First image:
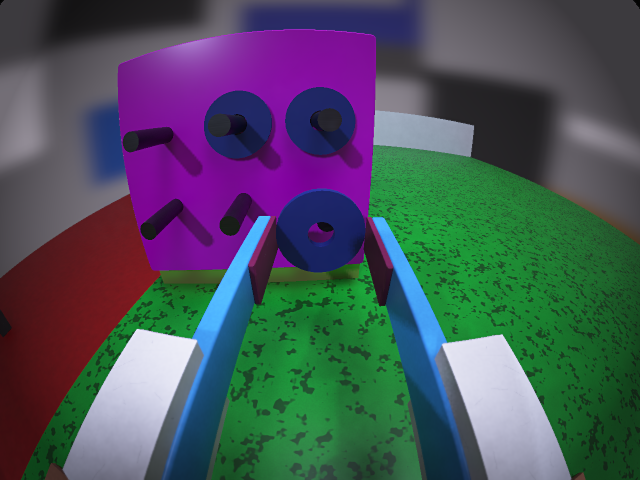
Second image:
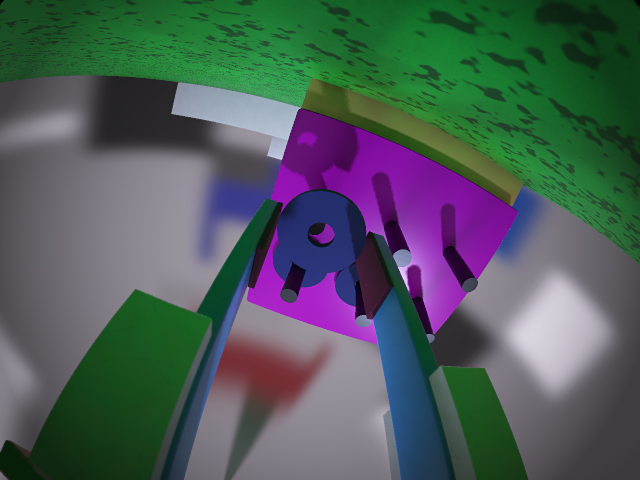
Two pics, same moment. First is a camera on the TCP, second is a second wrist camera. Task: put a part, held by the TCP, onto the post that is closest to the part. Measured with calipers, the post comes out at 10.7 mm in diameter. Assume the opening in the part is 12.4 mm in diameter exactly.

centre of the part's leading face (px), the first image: [320, 230]
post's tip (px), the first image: [327, 221]
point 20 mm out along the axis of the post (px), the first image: [334, 240]
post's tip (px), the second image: [314, 225]
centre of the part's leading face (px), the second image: [321, 231]
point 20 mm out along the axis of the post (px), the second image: [307, 243]
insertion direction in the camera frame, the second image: [0.13, -0.45, 0.88]
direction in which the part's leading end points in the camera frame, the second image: [0.13, -0.45, 0.88]
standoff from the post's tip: 7 mm
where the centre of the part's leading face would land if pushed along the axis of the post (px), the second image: [323, 225]
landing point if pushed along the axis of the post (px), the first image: [318, 225]
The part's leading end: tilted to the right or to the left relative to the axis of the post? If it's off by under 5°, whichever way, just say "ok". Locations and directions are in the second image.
ok
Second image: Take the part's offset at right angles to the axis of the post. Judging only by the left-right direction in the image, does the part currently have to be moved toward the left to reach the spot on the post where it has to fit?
Yes
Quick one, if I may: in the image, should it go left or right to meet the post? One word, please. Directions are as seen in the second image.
left
